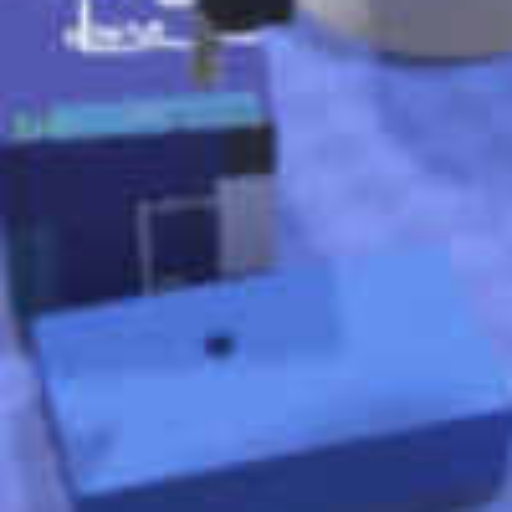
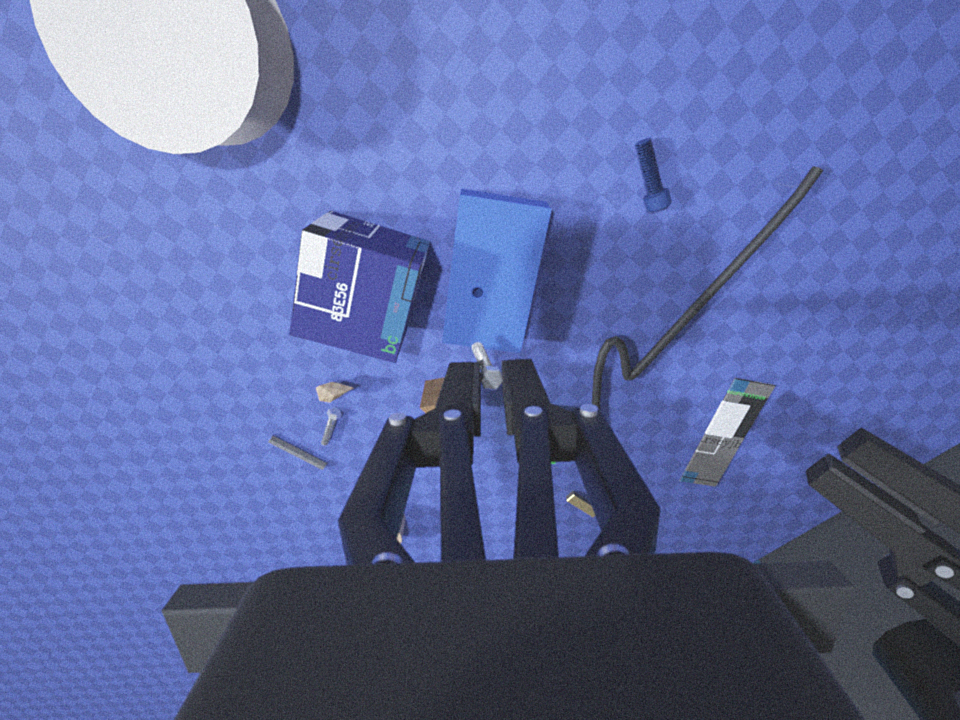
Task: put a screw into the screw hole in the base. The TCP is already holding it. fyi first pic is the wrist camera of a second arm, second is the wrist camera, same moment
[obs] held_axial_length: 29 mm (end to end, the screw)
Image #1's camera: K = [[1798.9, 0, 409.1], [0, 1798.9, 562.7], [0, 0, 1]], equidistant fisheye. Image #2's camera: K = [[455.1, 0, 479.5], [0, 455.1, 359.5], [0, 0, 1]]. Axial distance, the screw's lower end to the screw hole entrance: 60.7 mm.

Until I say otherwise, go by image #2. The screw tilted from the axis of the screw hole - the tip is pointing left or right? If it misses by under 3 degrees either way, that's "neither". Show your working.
Tip at [477, 347]
20 mm back along its center line: [487, 369]
If it were straight, that would be at [477, 371]
The difference has a component of 9.9 px right
At about 2.65 px/mm, that's 9.9 / 2.65 = 3.7 mm
Its tail end leans asin(3.7 / 20) = 11° that way, so its tip points left
=> left
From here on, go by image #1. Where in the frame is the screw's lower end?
[204, 77]
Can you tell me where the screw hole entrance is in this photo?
[218, 342]
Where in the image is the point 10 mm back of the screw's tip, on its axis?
[209, 33]
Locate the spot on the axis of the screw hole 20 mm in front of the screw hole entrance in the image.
[216, 262]
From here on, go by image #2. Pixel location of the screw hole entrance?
[477, 293]
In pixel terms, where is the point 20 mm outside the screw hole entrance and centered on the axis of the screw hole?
[477, 307]
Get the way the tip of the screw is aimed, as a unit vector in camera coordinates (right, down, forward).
[-0.19, -0.44, 0.88]
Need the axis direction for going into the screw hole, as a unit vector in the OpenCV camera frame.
[0.00, -0.48, 0.88]
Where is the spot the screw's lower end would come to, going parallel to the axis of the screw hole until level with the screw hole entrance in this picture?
[477, 295]
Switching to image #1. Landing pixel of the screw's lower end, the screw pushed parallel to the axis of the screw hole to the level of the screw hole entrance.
[212, 345]
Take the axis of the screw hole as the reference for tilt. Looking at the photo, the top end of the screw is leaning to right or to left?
right
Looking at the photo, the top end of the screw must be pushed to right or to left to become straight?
left
